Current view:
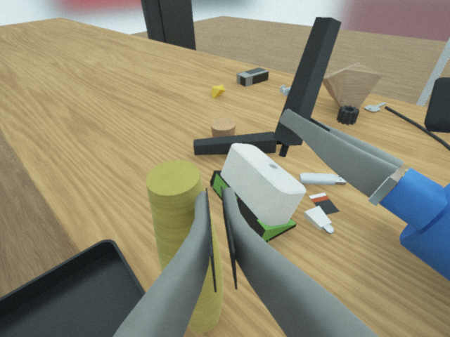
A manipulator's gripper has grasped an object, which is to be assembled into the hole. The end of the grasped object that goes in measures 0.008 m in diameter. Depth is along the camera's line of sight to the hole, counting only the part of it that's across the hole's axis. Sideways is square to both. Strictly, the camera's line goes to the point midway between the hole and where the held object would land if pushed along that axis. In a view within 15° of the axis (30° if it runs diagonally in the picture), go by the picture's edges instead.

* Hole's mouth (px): (273, 166)
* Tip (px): (282, 155)
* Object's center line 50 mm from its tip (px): (298, 108)
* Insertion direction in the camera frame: [-0.32, 0.84, 0.44]
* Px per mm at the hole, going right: 1.0
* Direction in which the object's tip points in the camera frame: [-0.21, 0.88, 0.42]
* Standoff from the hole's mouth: 0.006 m
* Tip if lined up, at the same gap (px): (275, 160)
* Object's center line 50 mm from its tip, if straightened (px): (304, 110)
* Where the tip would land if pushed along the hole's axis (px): (279, 161)
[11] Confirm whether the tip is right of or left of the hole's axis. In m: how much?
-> Right, 0.003 m
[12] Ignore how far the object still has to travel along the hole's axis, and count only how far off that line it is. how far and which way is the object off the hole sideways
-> 3 mm right
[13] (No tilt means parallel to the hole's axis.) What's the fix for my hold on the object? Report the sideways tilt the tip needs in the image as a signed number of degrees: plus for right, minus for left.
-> -7.1°
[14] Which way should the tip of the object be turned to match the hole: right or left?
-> Left
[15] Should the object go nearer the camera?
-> Yes
